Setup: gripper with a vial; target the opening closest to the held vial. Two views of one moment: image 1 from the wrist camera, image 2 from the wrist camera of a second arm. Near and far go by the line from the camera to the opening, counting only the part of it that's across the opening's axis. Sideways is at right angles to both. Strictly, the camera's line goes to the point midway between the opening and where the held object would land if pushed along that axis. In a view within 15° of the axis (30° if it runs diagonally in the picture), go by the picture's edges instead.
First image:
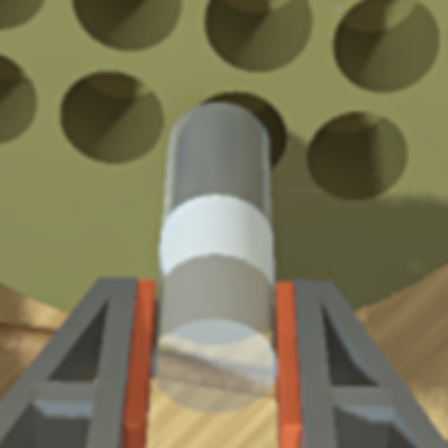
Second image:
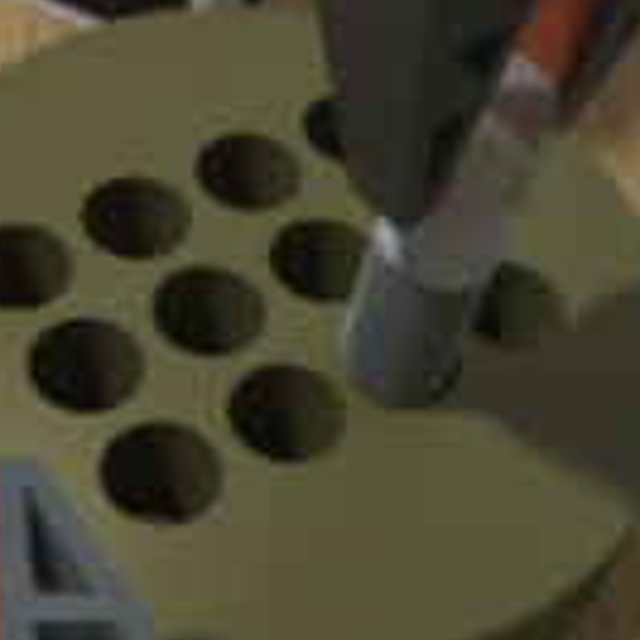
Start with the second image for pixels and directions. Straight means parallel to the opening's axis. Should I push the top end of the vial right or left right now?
Left
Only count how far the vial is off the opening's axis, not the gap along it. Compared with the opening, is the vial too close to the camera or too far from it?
Too close
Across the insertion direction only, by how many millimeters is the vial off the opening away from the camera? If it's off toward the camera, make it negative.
-2.1 mm
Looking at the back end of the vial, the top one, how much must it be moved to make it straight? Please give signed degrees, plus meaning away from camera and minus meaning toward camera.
+2°
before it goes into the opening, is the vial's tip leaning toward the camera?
no
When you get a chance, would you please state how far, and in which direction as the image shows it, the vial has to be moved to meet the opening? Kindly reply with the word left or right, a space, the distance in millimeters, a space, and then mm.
right 1.3 mm
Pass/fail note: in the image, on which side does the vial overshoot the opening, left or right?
Left
